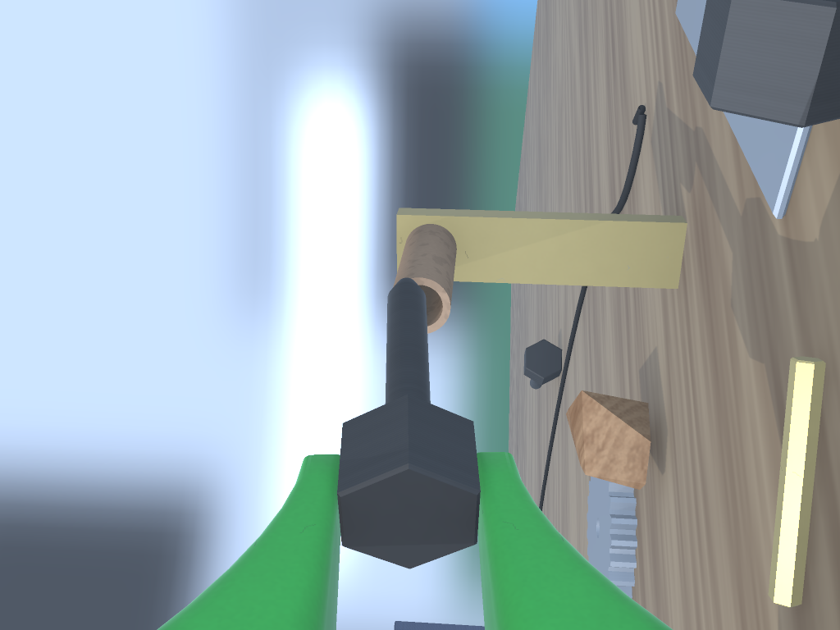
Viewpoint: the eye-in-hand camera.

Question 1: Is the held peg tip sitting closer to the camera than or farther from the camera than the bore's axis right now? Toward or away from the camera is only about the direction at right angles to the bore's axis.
Closer
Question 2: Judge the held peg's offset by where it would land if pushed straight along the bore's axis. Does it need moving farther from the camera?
Yes.
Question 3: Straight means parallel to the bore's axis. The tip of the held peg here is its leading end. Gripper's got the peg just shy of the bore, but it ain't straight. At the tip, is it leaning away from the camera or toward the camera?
Toward
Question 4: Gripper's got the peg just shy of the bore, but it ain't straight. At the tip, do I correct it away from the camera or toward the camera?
Away
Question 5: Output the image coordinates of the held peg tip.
[406, 285]
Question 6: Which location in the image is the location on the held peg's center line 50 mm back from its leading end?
[408, 475]
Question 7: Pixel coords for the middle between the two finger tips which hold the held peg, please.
[408, 461]
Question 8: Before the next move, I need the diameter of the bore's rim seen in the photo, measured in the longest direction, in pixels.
46 px
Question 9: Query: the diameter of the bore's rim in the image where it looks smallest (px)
42 px
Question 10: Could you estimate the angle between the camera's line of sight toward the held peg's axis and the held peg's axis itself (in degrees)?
34.8°
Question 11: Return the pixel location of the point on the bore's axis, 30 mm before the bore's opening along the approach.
[406, 375]
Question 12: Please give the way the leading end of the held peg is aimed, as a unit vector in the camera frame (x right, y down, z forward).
[-0.02, -0.60, 0.80]
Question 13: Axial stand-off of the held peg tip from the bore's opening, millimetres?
1.6 mm
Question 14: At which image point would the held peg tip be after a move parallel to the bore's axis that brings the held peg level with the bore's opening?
[407, 282]
